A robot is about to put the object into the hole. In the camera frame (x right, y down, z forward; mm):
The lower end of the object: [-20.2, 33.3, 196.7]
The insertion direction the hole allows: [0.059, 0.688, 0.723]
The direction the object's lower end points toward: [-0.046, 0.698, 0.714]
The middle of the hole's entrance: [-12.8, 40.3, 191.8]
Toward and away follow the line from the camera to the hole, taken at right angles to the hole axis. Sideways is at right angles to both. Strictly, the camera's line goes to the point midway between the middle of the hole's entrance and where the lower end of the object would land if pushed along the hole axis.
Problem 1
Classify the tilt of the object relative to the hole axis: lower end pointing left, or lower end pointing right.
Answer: Left
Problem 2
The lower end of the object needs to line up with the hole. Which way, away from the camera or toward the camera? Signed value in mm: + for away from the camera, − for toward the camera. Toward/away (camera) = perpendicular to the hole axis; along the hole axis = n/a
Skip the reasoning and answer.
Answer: -10
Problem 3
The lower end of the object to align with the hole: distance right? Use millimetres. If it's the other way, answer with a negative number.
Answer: 5
